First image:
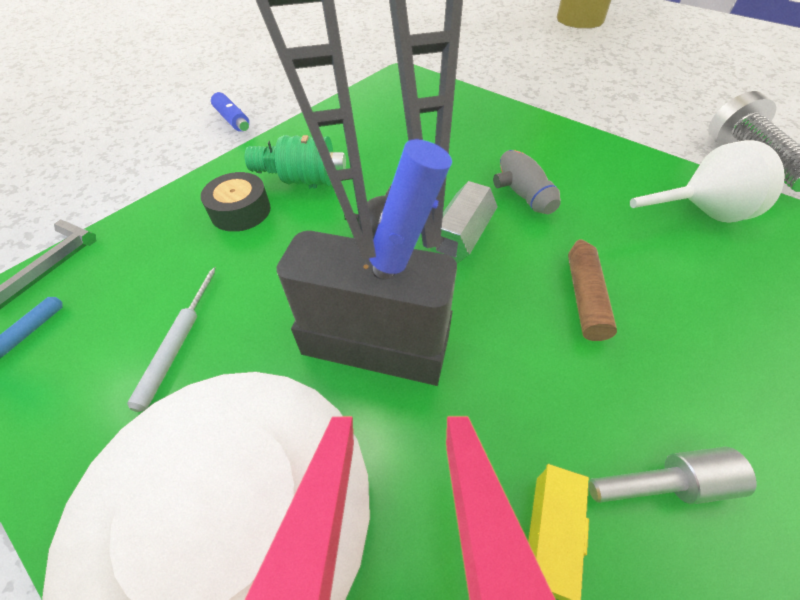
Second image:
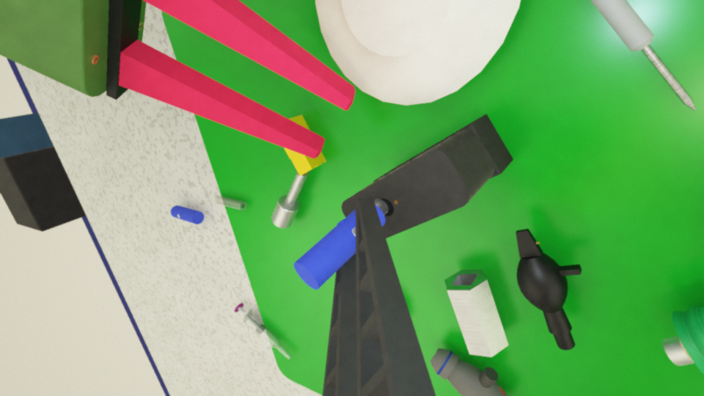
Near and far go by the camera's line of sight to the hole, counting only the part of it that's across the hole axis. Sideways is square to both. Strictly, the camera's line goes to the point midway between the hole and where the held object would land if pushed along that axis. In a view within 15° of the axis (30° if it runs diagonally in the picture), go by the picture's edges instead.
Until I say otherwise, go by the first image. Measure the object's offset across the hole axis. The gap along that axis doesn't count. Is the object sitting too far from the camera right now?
No
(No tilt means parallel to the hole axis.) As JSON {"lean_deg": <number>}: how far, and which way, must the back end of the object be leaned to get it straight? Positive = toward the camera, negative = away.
{"lean_deg": 2}
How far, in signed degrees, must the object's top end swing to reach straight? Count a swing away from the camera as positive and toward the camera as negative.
-2°
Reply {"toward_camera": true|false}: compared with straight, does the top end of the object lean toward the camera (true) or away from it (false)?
{"toward_camera": false}
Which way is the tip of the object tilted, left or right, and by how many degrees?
Left, 18 degrees
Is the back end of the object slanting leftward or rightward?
It slants rightward.
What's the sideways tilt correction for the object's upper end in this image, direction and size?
Left, 18°
